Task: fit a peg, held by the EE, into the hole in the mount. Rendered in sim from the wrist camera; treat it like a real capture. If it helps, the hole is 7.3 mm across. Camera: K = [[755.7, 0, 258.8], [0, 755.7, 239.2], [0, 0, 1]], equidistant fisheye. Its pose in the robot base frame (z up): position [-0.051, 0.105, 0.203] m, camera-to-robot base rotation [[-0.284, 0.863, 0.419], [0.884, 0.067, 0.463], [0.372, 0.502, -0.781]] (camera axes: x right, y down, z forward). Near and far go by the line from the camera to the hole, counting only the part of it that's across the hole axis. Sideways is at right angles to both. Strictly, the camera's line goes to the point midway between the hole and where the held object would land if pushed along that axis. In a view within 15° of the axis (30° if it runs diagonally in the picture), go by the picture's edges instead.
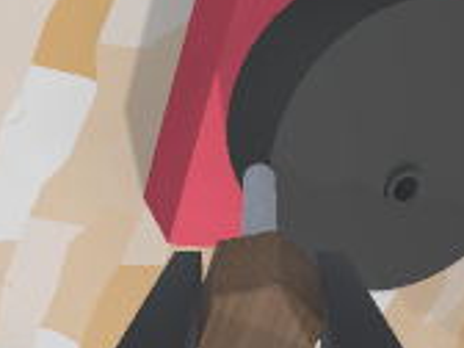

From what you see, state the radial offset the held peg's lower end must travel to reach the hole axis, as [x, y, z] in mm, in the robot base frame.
[-0.3, 44.3, 0.0]

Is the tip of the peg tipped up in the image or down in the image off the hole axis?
up

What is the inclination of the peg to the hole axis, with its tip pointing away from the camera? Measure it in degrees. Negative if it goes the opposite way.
16

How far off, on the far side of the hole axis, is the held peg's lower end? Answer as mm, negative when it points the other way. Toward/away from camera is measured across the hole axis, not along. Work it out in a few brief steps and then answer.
Tip at (259, 178), hole at (406, 189)
Gap along the axis ≈ 3.7 mm
Pushed straight in, it lands at (253, 171)
Its miss has a component of 122.0 px toward the camera
Scale that way ≈ 3.21 px/mm
Offset = 122.0 / 3.21 = 38.0 mm
=> -38.0

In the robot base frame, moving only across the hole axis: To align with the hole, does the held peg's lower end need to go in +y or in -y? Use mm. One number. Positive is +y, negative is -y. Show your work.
Move down in the image ≈ -22.8 mm, along [0.86, -0.51, 0.00]
Move away from the camera ≈ 38.0 mm, along [0.51, 0.86, 0.00]
y: -22.8 × -0.51 + 38.0 × 0.86 = 44.3 mm
=> 44.3

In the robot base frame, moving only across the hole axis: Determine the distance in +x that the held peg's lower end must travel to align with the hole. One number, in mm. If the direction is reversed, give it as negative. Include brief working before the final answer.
Move down in the image ≈ -22.8 mm, along [0.86, -0.51, 0.00]
Move away from the camera ≈ 38.0 mm, along [0.51, 0.86, 0.00]
x: -22.8 × 0.86 + 38.0 × 0.51 = -0.2 mm
=> -0.2

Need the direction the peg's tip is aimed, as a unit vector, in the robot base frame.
[-0.09, 0.36, -0.93]
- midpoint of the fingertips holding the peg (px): (259, 266)
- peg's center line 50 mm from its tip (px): (259, 313)
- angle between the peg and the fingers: 0°
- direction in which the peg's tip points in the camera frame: [0.00, -0.52, 0.85]
